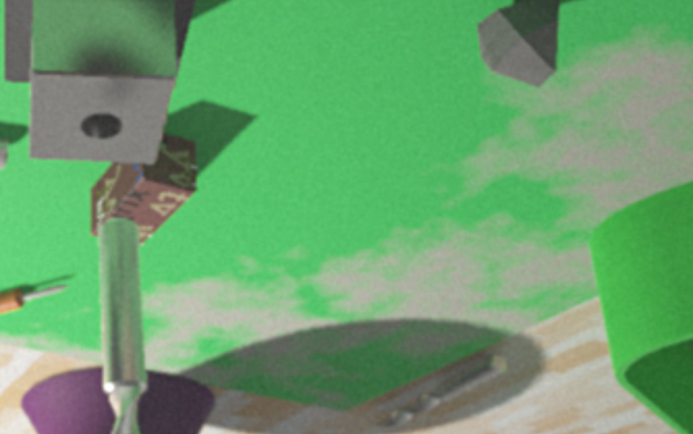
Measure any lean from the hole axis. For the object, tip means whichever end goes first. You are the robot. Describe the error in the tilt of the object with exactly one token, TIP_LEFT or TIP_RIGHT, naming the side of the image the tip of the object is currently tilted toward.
TIP_LEFT
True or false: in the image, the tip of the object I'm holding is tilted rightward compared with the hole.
False
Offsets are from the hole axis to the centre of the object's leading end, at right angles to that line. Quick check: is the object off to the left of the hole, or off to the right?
It's off to the right.
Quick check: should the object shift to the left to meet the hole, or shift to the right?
It should shift to the left.
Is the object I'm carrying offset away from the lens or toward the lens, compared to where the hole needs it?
It's offset away from the lens.
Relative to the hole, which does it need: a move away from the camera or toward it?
toward
